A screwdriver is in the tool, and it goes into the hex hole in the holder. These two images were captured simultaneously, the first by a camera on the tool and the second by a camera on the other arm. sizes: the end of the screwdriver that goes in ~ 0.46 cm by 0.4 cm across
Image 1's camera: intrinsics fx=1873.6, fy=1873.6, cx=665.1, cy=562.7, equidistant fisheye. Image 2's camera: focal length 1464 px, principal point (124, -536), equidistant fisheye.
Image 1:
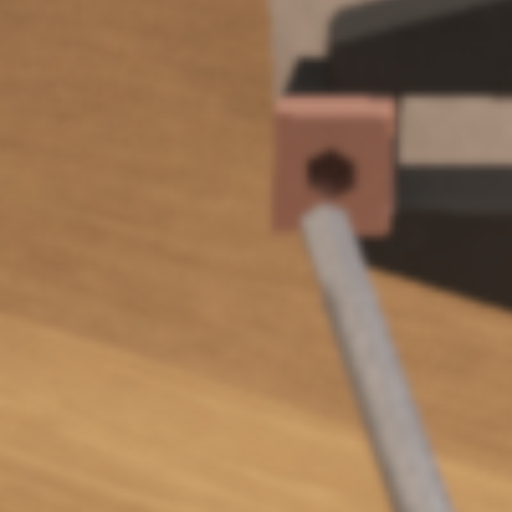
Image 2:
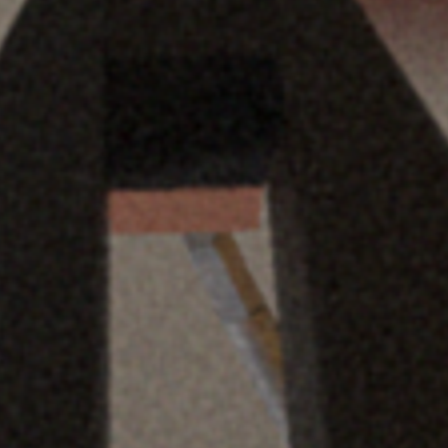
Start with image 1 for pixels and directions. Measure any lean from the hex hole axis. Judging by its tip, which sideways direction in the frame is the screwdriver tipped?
Left
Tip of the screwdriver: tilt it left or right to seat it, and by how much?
Right by 21.2°
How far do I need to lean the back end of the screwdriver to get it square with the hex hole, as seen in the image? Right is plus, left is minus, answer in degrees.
-21.2°
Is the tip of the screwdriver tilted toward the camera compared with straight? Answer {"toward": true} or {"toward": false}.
{"toward": true}
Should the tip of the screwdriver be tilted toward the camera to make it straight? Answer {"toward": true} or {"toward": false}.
{"toward": false}
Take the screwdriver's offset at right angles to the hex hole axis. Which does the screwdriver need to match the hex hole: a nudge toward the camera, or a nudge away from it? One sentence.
It needs a nudge toward the camera.
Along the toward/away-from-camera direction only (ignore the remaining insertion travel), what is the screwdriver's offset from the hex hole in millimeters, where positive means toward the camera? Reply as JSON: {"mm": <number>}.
{"mm": -1.8}
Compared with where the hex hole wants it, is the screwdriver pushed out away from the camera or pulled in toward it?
Pushed out
